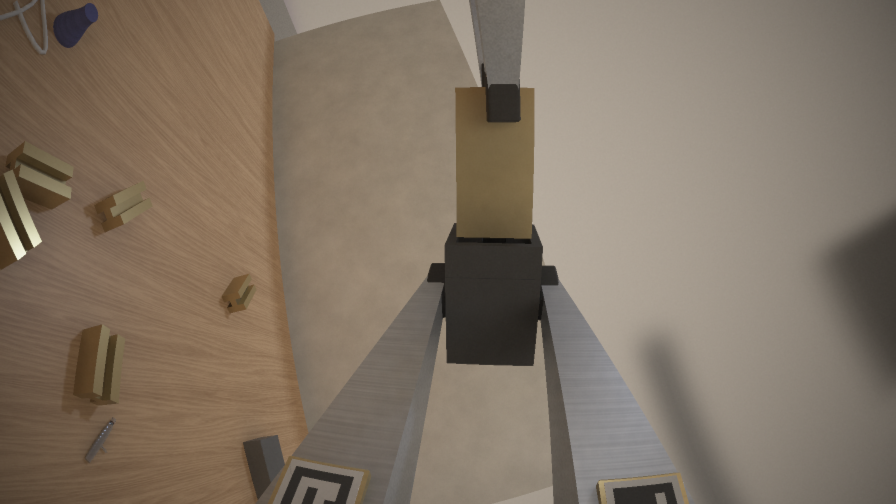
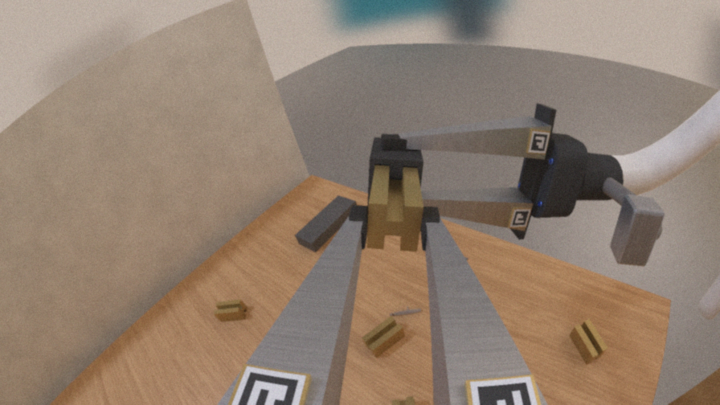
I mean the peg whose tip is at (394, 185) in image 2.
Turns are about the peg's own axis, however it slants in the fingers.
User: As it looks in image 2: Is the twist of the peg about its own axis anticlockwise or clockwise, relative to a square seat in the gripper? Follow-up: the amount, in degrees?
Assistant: 3.6 degrees clockwise

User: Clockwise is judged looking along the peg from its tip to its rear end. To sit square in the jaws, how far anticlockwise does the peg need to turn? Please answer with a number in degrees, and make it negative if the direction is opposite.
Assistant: -3.6

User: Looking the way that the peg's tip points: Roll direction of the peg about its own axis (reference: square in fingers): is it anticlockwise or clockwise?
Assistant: clockwise

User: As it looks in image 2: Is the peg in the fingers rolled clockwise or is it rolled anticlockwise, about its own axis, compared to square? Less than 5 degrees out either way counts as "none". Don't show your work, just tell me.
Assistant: none
